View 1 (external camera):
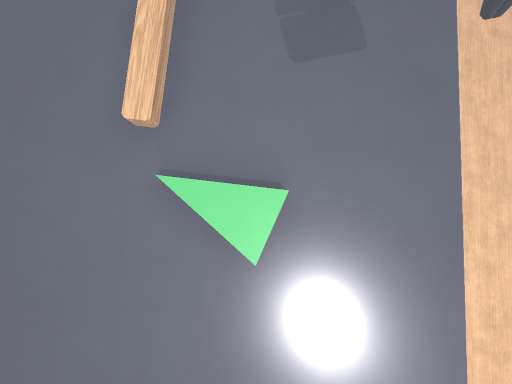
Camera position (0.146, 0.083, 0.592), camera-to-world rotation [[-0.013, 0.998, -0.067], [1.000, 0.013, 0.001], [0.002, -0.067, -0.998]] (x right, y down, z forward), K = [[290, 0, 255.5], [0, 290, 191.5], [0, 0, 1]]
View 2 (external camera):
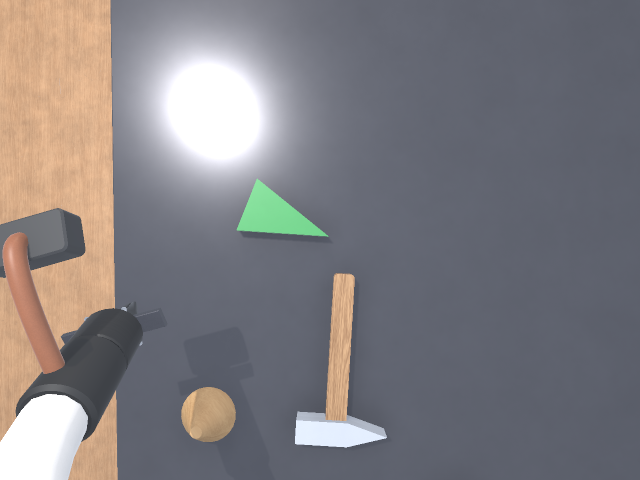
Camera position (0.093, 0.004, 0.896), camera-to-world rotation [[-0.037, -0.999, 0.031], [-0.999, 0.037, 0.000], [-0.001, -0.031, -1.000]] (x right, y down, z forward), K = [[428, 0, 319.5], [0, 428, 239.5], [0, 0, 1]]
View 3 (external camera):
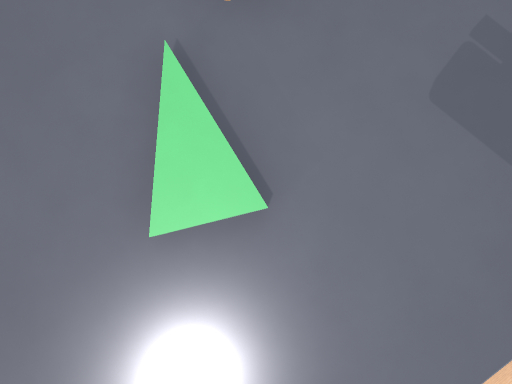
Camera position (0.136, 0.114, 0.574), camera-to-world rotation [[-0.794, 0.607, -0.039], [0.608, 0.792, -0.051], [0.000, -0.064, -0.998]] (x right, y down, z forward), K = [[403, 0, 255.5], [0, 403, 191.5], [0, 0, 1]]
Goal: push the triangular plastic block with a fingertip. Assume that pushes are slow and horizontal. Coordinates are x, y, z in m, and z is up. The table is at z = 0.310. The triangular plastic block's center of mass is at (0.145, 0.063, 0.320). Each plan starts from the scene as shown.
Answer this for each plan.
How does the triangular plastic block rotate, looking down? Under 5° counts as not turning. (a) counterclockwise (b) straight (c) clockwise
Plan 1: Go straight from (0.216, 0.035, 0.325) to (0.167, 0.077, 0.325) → a
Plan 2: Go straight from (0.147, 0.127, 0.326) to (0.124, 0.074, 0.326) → a
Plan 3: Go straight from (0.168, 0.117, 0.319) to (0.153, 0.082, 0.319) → b
